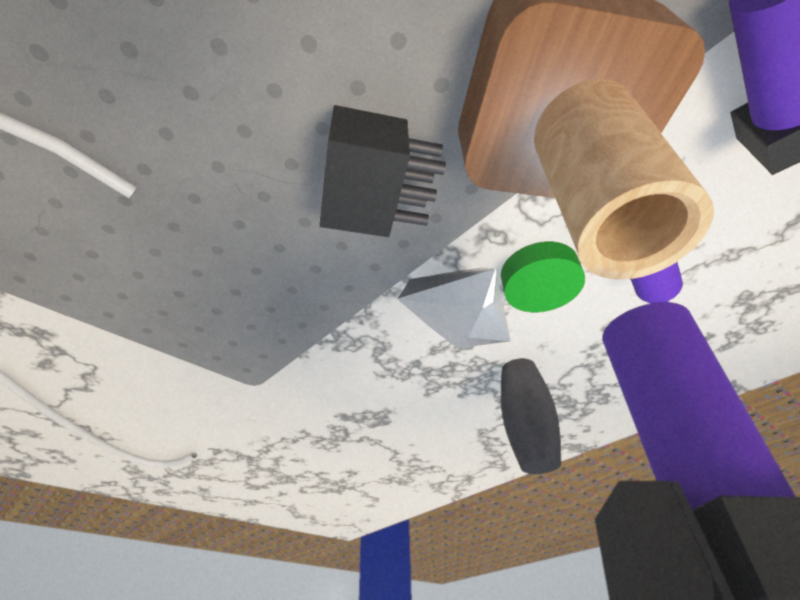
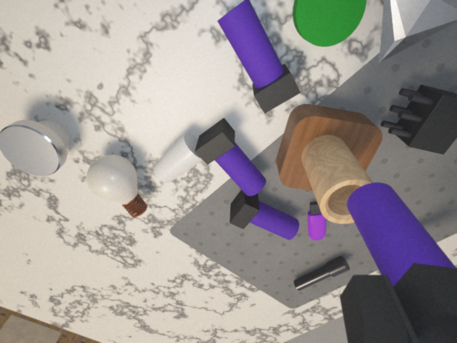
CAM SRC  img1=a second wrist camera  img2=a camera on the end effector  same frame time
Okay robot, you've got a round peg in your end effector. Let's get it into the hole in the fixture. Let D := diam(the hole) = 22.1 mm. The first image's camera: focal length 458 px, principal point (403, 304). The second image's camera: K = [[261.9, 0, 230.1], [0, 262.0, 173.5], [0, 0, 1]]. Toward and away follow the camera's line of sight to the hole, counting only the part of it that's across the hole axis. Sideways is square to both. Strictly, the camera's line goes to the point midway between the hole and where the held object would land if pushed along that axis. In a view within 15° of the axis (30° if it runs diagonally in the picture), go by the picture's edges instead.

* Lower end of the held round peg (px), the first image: (645, 329)
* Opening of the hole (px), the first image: (643, 235)
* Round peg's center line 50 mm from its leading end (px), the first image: (748, 545)
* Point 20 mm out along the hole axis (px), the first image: (676, 293)
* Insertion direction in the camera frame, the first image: [-0.03, -0.75, 0.66]
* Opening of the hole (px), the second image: (349, 203)
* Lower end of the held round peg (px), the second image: (370, 200)
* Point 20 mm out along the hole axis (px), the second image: (363, 229)
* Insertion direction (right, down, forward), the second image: [0.03, -0.56, 0.83]
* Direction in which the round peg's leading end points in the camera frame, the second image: [0.03, -0.56, 0.83]
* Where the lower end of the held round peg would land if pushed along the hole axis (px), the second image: (356, 179)
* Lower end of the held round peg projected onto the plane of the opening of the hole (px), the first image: (622, 279)

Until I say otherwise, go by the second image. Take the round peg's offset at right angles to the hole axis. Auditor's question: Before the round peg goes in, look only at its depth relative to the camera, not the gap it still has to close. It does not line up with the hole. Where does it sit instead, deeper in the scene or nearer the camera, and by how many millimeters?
Nearer the camera, 13 mm

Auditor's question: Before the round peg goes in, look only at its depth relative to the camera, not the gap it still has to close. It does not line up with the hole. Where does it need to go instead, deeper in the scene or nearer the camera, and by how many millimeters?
Deeper in the scene, 13 mm

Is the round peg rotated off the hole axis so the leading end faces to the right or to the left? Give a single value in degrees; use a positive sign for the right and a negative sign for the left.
0.0

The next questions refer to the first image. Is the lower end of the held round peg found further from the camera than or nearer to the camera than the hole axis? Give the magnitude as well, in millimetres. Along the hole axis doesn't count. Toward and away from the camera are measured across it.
Further, 13 mm

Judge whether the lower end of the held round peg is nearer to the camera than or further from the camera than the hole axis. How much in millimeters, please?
Further, 13 mm
